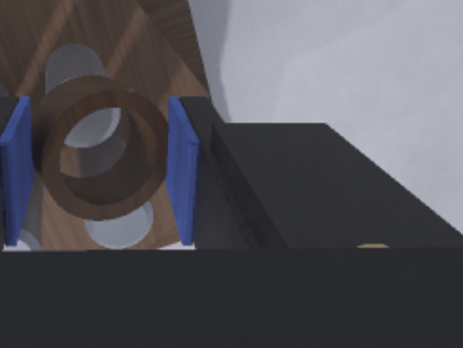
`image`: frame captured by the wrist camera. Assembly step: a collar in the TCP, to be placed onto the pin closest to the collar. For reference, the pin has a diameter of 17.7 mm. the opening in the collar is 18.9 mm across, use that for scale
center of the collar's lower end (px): (87, 135)
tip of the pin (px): (83, 115)
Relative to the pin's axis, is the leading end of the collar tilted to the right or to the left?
left
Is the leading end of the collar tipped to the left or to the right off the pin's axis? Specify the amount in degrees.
left, 13 degrees
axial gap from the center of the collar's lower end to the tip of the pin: 12.8 mm
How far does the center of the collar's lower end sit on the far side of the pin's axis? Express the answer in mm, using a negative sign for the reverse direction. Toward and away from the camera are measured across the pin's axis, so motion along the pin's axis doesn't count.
0.1
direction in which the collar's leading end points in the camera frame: [-0.35, -0.28, 0.89]
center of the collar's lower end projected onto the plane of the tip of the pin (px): (83, 115)
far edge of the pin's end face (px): (89, 142)
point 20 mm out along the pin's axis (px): (90, 147)
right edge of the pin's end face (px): (112, 109)
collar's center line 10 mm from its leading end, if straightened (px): (91, 153)
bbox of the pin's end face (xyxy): [53, 86, 112, 142]
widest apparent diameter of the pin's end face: 59 px
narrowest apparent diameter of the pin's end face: 56 px
